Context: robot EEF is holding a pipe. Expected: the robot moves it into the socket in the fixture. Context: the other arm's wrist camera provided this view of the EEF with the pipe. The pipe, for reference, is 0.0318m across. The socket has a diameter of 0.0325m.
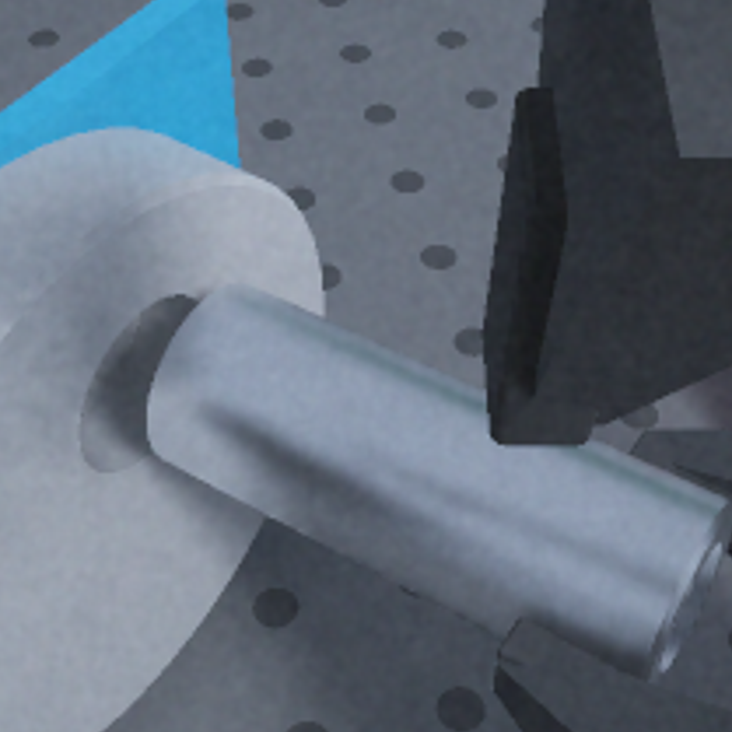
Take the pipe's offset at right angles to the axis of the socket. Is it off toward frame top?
Yes
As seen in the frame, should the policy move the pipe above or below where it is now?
Below
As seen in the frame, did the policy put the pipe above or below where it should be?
Above
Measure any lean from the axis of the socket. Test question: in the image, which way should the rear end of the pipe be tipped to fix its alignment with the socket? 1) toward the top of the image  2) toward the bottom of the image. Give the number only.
2
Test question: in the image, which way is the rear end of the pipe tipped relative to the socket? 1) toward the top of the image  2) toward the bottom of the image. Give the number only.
1
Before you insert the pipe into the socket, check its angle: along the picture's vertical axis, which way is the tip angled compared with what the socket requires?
Down
